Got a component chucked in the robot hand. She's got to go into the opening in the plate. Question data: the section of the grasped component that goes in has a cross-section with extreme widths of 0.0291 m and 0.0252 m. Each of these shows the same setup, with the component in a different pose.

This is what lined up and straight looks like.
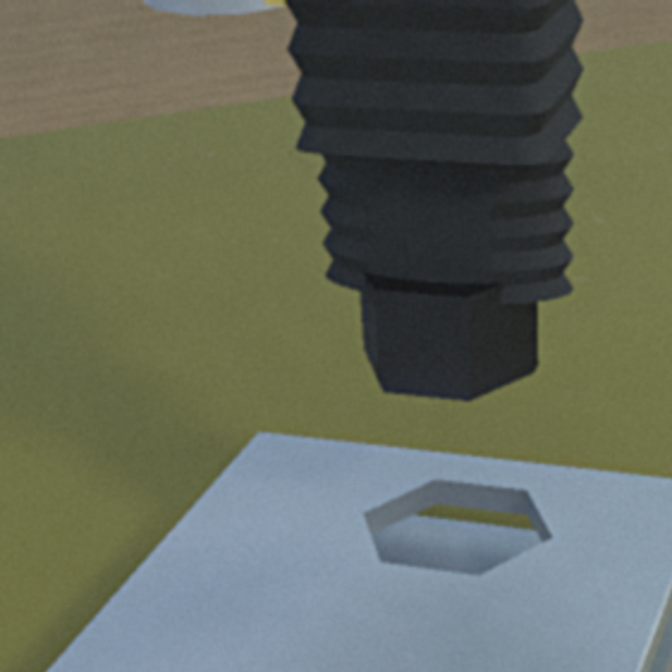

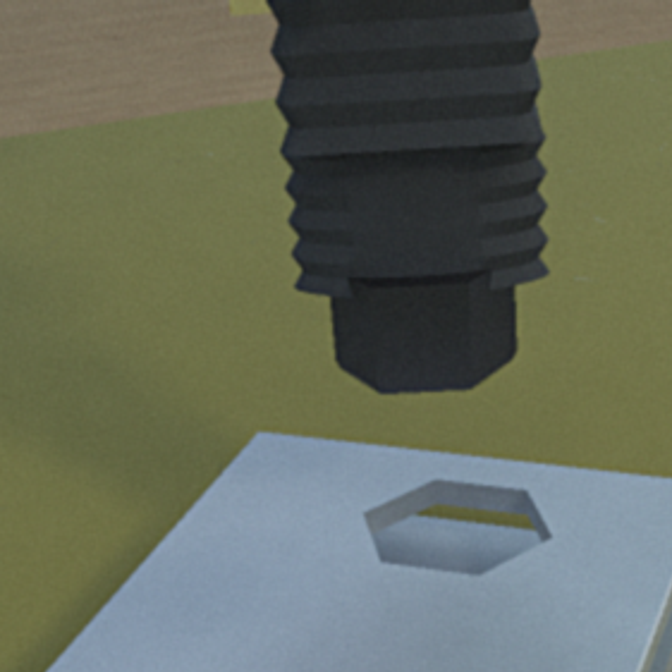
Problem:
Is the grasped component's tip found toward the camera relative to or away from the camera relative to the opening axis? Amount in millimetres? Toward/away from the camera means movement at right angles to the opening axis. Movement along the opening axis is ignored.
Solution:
away, 1.3 mm

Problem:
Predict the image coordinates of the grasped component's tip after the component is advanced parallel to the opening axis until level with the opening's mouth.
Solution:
(434, 522)

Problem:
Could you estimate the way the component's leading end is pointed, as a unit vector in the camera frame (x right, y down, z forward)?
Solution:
[0.07, 0.88, 0.47]

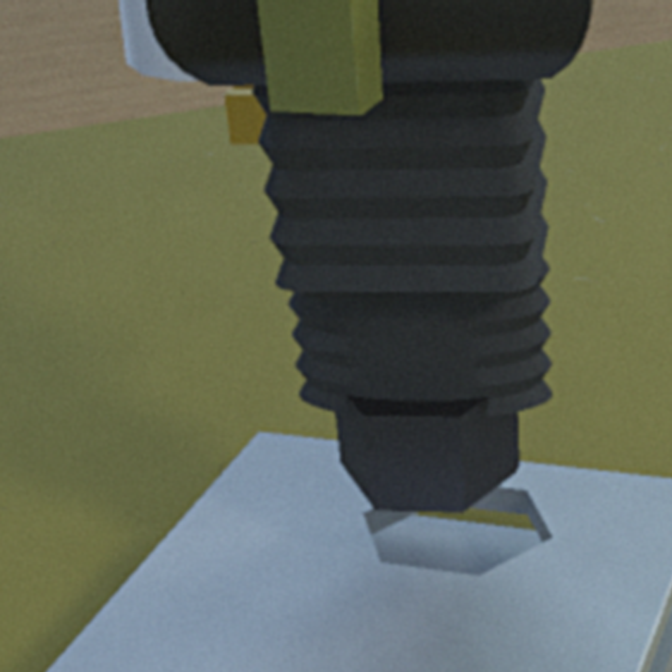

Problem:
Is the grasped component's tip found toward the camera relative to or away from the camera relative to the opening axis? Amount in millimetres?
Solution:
toward, 6.8 mm

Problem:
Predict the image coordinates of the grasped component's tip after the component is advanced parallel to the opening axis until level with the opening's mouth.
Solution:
(433, 546)

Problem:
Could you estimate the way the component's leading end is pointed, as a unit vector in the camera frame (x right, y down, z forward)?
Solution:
[0.07, 0.82, 0.56]

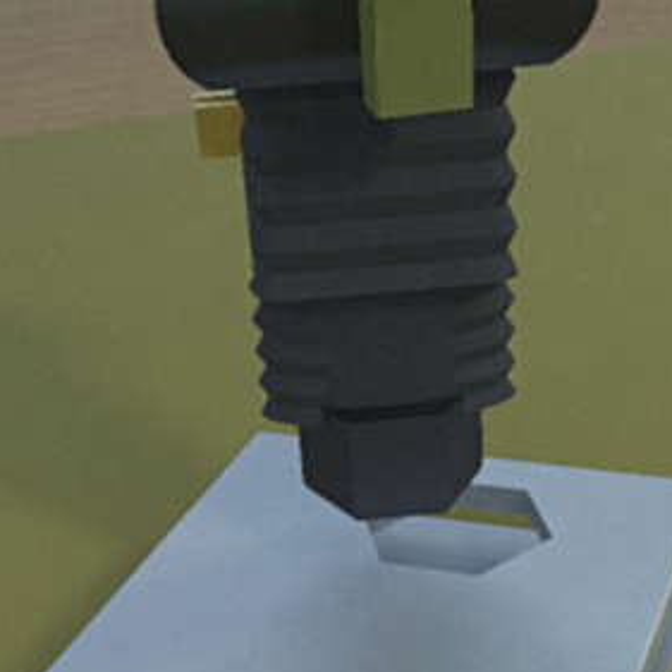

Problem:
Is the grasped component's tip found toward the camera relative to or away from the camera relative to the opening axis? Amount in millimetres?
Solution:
toward, 7.5 mm

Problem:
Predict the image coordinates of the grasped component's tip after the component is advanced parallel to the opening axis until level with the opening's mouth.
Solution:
(398, 551)

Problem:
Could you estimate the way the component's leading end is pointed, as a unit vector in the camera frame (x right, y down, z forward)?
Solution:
[0.05, 0.85, 0.53]

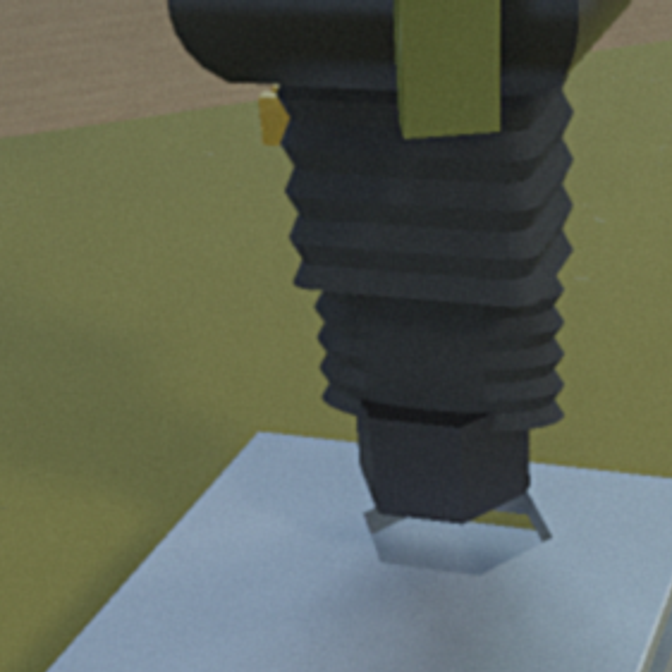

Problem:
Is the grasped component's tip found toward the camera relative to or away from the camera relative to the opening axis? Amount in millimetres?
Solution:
toward, 4.5 mm

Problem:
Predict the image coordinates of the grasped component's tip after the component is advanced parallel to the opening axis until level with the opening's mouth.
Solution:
(446, 539)

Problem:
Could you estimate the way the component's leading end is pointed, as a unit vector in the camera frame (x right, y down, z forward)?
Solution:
[0.05, 0.85, 0.53]

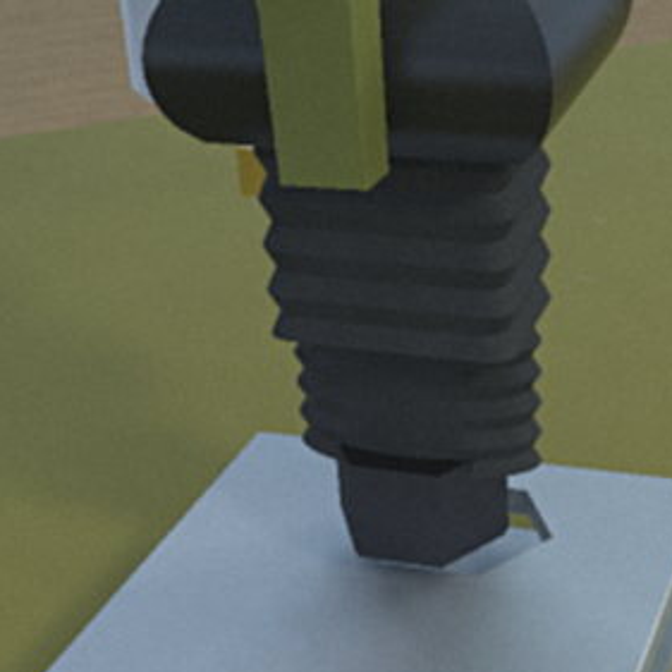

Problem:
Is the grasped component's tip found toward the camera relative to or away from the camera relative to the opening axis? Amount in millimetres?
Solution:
toward, 6.1 mm

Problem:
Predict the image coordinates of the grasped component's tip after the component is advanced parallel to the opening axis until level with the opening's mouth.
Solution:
(424, 545)

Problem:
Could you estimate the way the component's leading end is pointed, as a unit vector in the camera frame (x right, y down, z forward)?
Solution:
[0.05, 0.83, 0.56]
